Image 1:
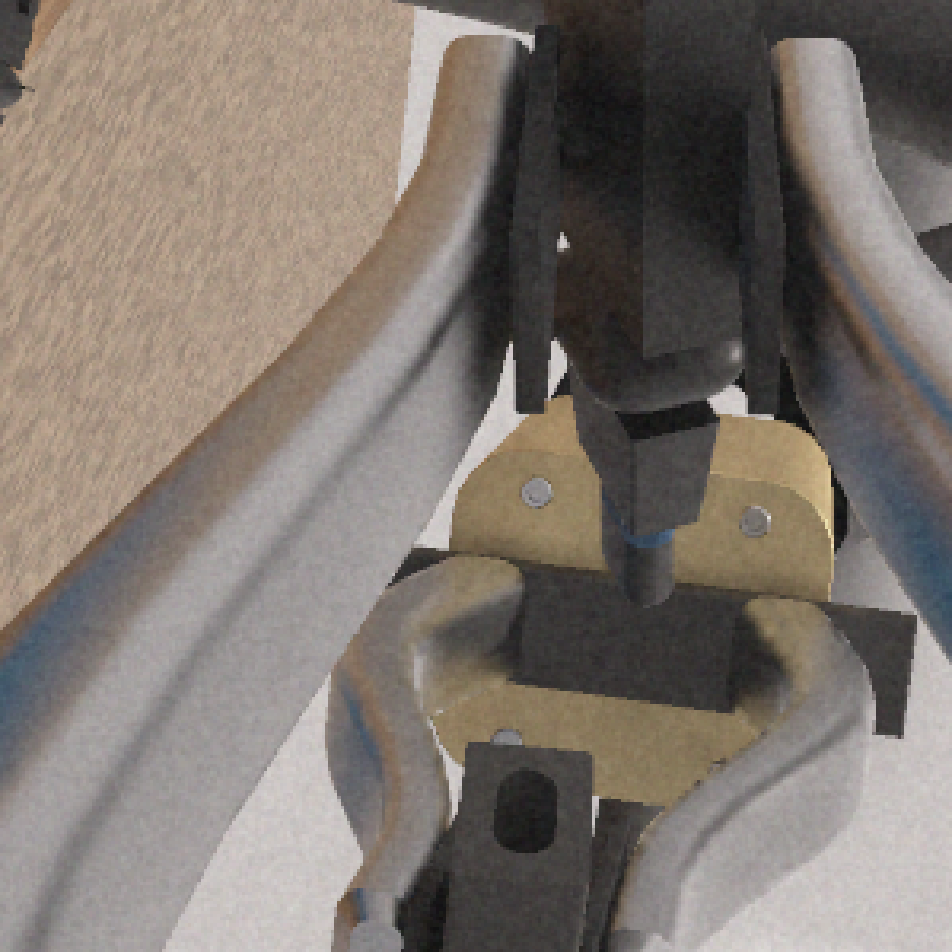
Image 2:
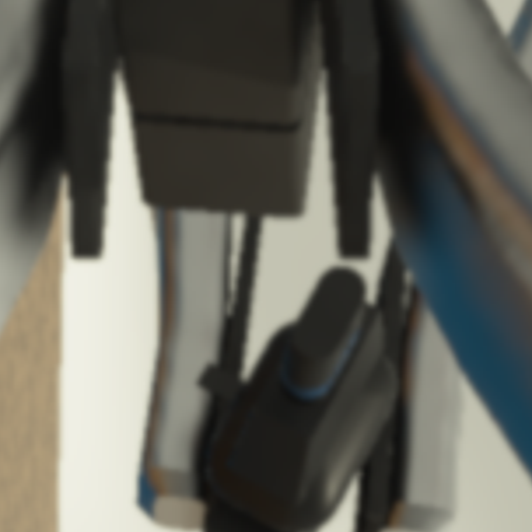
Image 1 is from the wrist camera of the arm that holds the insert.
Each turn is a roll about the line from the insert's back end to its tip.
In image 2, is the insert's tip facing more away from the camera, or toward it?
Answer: Toward

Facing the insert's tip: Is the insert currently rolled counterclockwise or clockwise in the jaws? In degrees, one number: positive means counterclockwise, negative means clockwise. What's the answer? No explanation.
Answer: -21.0

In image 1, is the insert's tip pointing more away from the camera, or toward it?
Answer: Away
